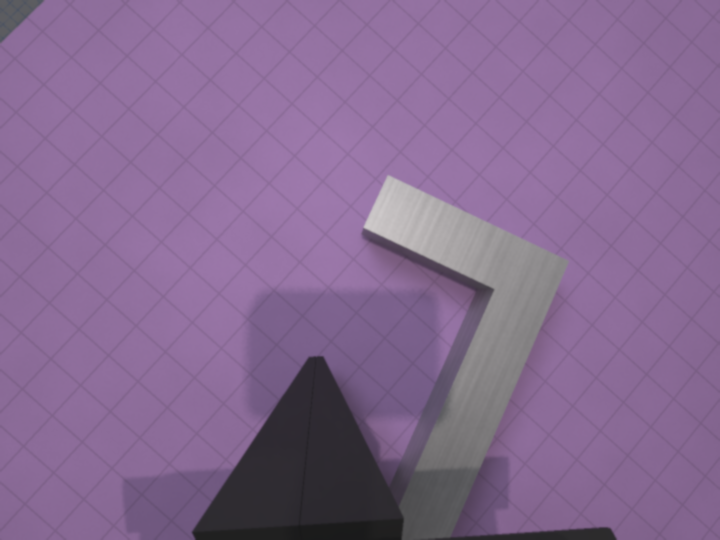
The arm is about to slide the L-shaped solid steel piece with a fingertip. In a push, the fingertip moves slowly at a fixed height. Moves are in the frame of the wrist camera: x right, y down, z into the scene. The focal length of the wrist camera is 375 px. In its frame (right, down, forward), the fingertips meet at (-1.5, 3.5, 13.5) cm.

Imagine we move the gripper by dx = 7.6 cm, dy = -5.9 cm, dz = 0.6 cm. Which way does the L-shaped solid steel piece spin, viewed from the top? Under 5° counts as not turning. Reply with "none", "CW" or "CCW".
CW

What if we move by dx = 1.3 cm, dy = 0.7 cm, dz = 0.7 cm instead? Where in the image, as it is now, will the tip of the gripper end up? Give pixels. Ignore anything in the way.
(353, 380)

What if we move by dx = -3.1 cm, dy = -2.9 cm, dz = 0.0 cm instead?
(230, 286)

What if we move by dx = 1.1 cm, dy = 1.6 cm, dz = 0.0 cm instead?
(347, 409)

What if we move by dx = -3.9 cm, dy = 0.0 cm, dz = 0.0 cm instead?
(210, 366)

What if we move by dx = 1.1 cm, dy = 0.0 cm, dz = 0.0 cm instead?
(348, 366)

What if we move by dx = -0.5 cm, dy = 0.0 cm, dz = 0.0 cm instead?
(302, 366)
